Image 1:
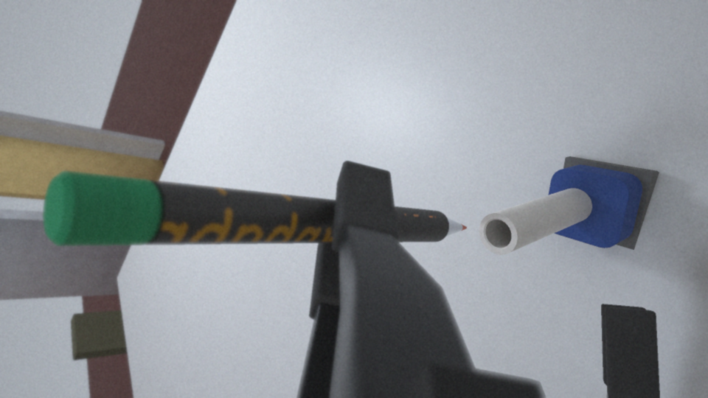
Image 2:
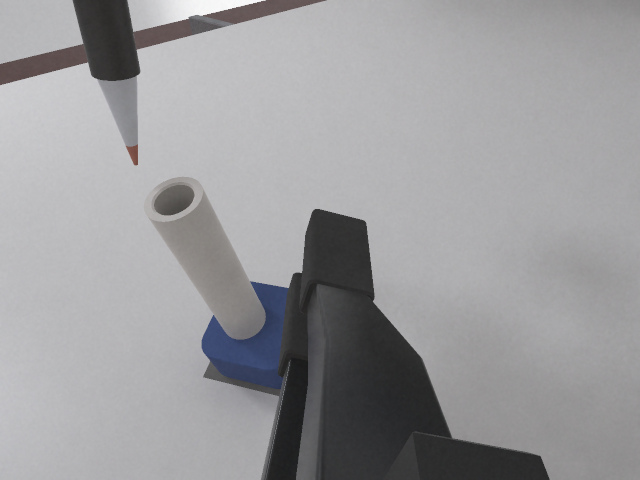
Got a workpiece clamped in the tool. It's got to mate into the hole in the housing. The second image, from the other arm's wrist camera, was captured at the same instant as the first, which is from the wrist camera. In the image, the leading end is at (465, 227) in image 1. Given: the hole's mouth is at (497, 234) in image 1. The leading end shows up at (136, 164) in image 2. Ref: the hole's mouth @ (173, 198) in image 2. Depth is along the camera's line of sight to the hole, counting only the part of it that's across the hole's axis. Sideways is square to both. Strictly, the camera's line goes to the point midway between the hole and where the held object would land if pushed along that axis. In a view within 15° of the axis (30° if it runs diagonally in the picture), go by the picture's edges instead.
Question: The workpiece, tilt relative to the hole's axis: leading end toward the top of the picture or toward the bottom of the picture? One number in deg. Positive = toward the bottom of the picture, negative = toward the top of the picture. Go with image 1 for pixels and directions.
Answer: 8.5
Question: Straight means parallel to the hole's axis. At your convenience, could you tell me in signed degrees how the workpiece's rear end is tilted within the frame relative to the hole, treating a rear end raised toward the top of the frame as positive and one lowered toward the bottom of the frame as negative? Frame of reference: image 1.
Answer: +8.5°
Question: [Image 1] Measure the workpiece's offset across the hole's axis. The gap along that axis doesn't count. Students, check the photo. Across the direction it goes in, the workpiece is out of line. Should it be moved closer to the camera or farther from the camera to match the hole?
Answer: Closer
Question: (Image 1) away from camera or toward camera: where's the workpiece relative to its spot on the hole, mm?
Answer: away from camera, 6 mm
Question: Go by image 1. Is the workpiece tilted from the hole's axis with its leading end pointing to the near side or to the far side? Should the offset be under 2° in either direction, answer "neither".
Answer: far side
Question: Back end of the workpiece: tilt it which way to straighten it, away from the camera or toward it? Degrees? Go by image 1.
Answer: Away from the camera, 15.4°
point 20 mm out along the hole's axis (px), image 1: (468, 244)
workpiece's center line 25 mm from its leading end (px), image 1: (436, 226)
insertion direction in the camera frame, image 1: [0.77, -0.16, 0.62]
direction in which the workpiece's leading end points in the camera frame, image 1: [0.63, 0.08, 0.77]
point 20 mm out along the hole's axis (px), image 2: (142, 145)
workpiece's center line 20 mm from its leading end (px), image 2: (121, 96)
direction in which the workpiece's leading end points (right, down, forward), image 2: [-0.06, 0.77, 0.63]
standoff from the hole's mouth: 0.010 m
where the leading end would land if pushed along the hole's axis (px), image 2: (151, 189)
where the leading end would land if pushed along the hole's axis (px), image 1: (479, 222)
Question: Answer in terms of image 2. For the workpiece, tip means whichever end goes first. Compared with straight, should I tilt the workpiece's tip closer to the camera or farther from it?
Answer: Farther from the camera.
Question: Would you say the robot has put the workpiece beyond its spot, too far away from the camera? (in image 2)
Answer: Yes
